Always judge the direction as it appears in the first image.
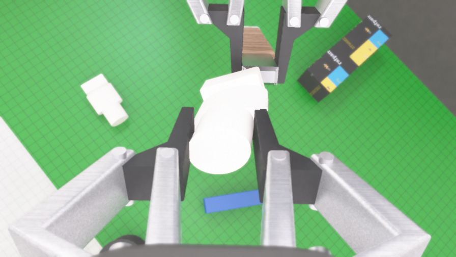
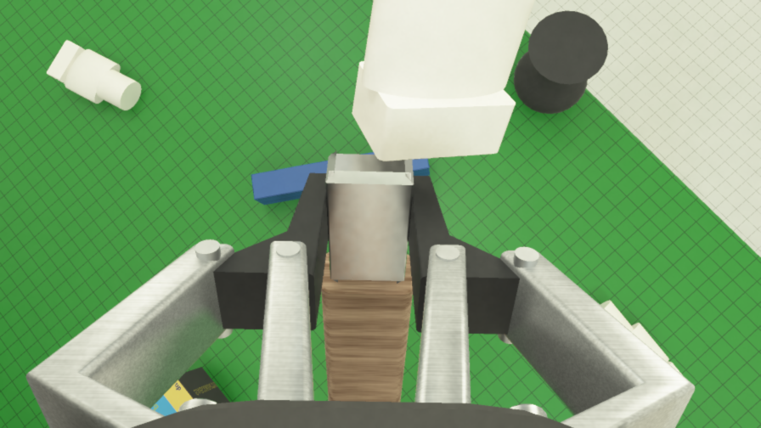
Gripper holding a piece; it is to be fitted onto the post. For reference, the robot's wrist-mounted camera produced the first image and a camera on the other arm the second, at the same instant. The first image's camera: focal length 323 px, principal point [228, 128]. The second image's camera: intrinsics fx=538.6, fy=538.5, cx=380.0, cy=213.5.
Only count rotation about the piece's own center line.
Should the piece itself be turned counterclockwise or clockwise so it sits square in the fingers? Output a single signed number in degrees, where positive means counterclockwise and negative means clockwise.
-19
